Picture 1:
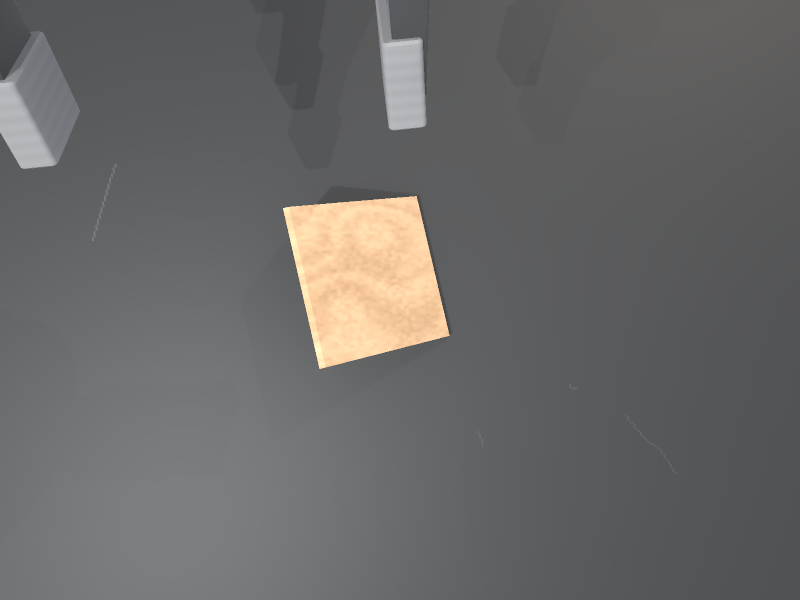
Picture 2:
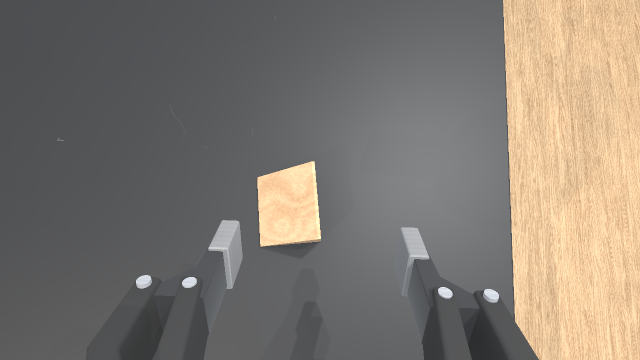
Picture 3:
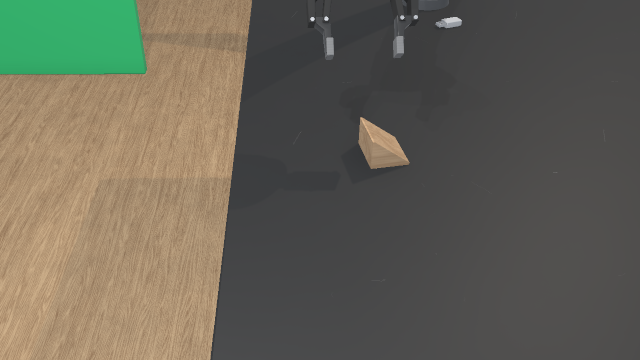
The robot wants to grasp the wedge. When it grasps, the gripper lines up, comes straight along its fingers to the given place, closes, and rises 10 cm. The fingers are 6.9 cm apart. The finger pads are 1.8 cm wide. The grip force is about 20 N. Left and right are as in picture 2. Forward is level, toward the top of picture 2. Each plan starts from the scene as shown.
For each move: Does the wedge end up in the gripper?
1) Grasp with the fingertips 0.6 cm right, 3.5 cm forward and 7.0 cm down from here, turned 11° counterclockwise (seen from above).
No
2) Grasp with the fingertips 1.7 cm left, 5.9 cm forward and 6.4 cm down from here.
No
